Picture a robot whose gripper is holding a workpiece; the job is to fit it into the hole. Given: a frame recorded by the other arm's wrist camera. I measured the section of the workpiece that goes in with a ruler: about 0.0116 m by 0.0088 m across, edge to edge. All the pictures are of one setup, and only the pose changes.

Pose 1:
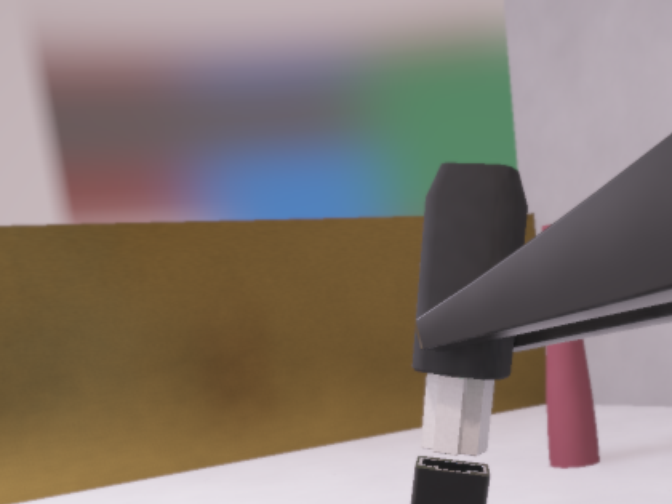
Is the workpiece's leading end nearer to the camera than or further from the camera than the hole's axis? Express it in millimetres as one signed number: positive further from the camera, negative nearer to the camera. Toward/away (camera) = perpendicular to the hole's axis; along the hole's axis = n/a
1.6

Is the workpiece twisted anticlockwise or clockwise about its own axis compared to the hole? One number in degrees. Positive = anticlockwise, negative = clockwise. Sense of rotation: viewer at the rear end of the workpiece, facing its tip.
-19

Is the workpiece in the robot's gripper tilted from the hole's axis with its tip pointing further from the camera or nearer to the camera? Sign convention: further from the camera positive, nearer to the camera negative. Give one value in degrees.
1
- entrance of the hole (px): (452, 465)
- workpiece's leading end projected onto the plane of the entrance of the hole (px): (452, 464)
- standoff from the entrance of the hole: 2.8 mm

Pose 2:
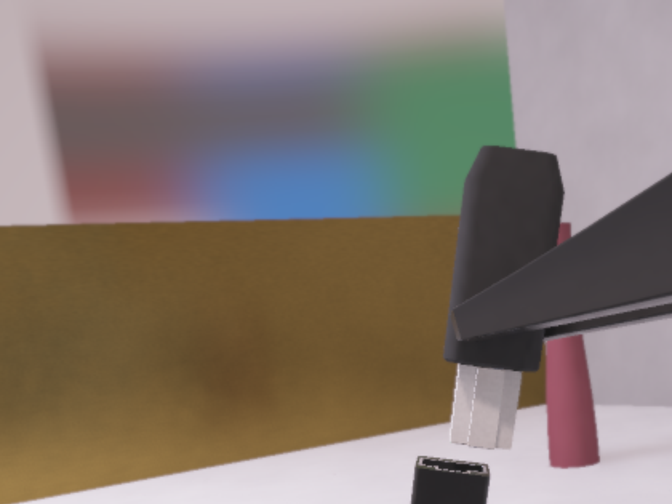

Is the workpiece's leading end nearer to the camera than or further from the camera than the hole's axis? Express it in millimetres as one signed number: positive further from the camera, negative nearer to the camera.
-2.8

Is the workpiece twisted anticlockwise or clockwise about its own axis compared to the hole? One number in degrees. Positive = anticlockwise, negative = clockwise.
1

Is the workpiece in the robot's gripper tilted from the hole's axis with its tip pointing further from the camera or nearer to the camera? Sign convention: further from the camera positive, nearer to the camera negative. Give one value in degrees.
0
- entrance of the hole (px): (452, 465)
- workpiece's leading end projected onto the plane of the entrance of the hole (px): (476, 471)
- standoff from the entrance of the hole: 5.3 mm

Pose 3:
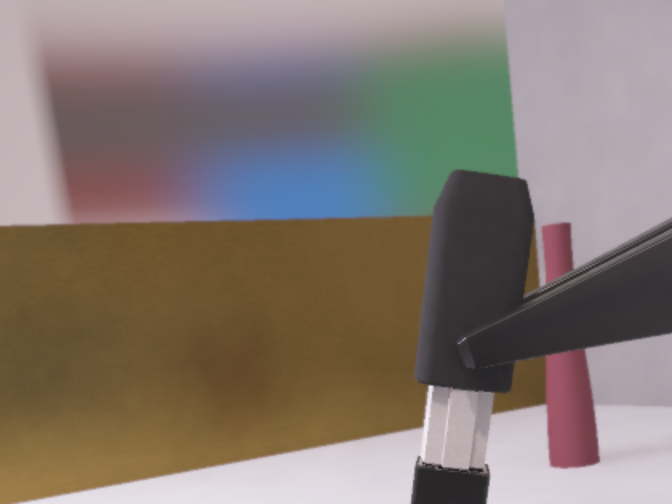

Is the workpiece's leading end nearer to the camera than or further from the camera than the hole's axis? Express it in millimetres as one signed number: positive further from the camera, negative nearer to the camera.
-2.2

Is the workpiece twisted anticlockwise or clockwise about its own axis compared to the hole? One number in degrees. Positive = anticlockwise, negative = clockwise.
7

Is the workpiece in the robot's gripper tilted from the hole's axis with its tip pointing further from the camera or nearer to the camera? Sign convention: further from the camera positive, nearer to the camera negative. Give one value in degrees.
0
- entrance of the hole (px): (452, 465)
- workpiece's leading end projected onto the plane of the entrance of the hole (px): (451, 467)
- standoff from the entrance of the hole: 0.8 mm

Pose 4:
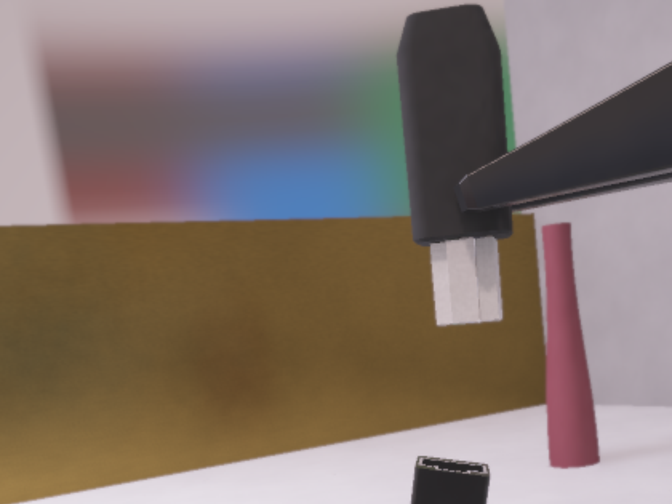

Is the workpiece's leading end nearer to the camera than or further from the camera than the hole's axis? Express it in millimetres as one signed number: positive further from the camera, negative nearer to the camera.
-1.5

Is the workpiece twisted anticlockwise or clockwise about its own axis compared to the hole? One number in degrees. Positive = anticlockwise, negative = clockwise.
-9
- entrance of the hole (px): (452, 465)
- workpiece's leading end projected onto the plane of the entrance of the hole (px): (452, 466)
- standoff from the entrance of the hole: 27.7 mm

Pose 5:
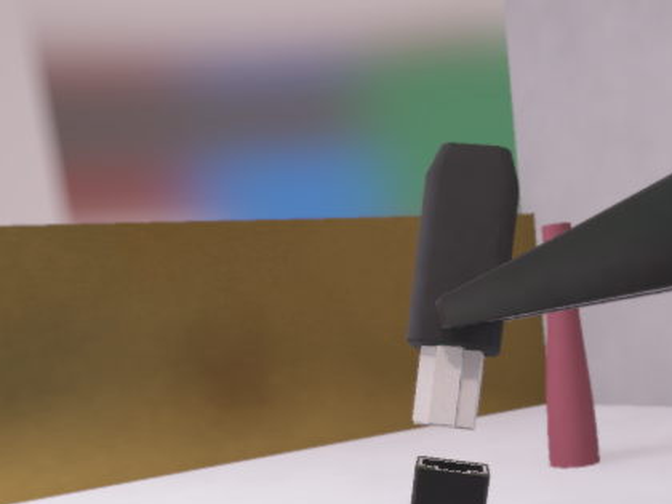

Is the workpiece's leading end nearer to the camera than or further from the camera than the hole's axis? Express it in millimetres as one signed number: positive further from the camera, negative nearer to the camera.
0.1

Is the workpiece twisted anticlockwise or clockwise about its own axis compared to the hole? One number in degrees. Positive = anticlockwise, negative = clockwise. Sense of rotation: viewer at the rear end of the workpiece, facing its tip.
-7

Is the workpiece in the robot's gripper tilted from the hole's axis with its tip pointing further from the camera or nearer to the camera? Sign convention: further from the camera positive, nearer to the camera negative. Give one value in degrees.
-10
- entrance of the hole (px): (452, 465)
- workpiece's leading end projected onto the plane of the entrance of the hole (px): (439, 463)
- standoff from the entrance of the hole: 7.4 mm
